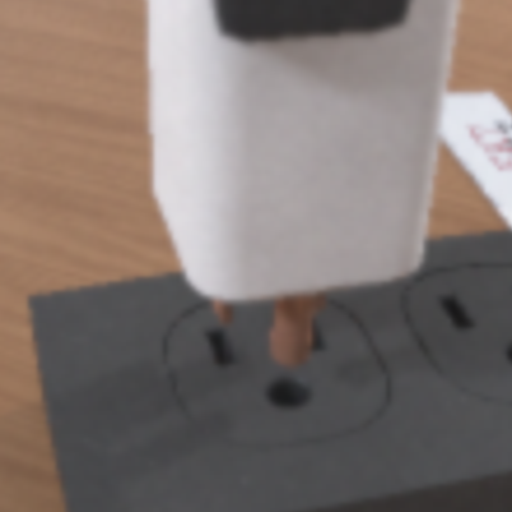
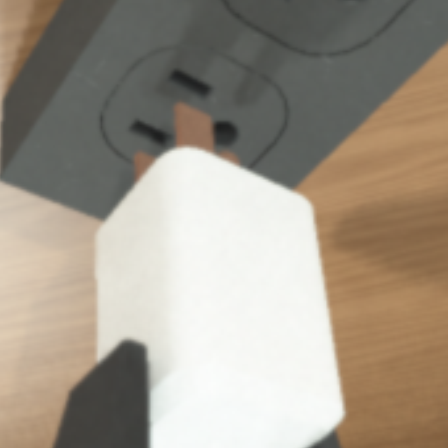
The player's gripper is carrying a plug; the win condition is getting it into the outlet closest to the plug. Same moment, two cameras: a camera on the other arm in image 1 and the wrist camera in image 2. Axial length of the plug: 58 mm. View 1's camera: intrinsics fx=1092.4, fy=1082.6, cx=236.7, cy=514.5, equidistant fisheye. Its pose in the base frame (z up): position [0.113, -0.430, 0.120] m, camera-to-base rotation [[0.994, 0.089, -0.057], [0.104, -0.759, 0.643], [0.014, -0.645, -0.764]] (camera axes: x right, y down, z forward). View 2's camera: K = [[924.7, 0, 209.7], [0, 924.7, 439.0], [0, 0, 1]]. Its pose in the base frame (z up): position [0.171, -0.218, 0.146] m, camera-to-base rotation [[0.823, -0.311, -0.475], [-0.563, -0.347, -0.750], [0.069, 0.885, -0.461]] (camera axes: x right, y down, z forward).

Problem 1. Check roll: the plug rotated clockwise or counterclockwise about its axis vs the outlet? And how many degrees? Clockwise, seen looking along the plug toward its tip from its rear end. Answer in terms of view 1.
0°
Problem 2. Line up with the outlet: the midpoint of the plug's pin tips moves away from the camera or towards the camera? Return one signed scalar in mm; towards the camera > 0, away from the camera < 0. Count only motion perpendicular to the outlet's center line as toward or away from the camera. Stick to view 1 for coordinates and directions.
0
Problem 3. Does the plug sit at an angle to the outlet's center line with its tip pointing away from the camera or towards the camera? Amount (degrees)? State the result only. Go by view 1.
0°
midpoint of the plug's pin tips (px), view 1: (277, 328)
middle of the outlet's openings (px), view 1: (275, 363)
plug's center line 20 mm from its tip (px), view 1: (284, 202)
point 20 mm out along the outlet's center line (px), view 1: (281, 243)
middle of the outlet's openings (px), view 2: (194, 121)
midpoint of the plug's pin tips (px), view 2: (196, 146)
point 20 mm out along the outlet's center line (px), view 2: (202, 208)
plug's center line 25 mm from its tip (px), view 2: (206, 261)
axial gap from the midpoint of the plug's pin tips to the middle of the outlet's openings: 6 mm
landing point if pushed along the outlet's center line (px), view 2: (194, 121)
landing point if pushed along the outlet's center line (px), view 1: (276, 362)
